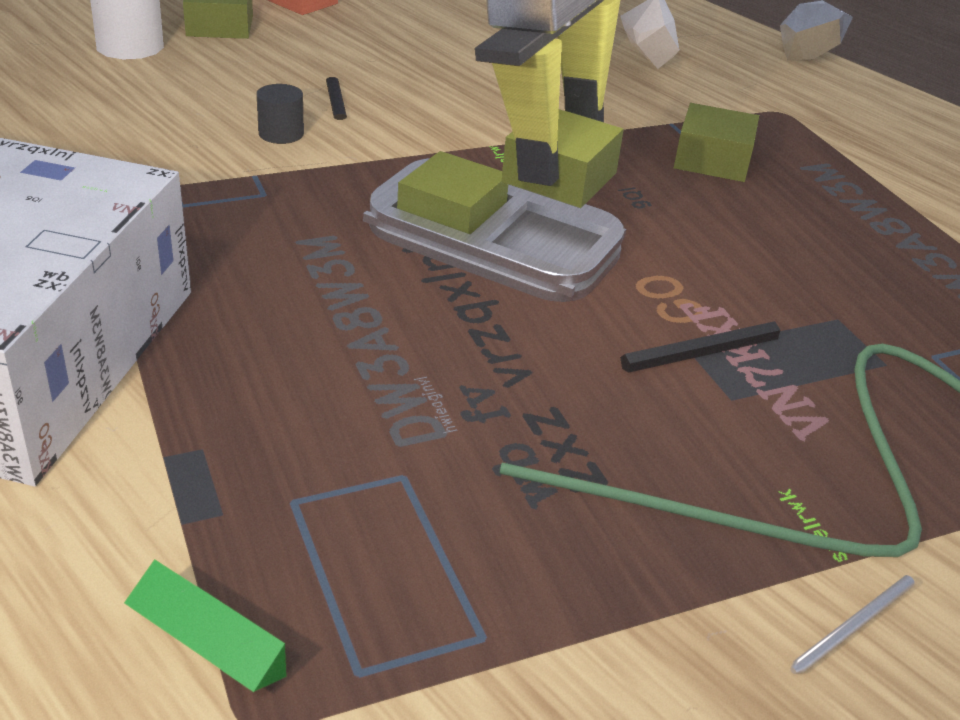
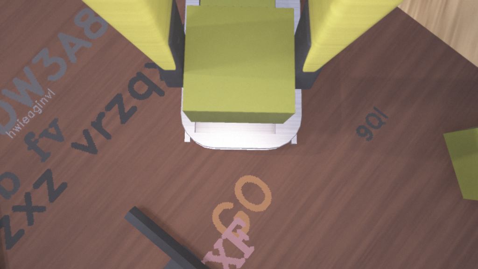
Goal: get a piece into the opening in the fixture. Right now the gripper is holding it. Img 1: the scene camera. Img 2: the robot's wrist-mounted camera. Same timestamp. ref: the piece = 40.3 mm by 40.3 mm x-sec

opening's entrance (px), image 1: (548, 234)
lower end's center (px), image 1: (559, 177)
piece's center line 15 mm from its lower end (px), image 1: (563, 148)
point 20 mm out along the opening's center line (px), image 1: (552, 197)
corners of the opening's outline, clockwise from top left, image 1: (484, 239), (527, 200), (609, 228), (570, 270)
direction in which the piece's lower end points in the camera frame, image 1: [-0.07, 0.78, 0.62]
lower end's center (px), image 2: (237, 78)
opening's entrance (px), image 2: (235, 93)
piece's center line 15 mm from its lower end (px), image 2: (239, 66)
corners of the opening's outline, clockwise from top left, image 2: (197, 54), (275, 56), (275, 134), (194, 132)
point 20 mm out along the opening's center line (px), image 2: (236, 82)
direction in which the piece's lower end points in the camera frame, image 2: [-0.02, 0.13, 0.99]
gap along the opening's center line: 31 mm
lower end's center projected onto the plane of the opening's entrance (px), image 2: (236, 97)
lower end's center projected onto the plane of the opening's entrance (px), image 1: (551, 235)
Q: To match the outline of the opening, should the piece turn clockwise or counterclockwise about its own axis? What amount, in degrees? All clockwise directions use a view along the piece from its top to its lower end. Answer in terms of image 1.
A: 0°
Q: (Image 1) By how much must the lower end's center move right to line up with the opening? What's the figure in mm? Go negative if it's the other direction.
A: -2
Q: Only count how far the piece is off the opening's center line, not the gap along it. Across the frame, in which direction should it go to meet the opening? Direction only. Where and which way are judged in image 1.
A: left
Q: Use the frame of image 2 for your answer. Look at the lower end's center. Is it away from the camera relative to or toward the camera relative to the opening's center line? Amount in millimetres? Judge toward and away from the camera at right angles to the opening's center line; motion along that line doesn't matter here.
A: toward, 2 mm
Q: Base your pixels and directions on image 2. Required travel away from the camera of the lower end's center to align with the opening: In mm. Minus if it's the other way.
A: 2
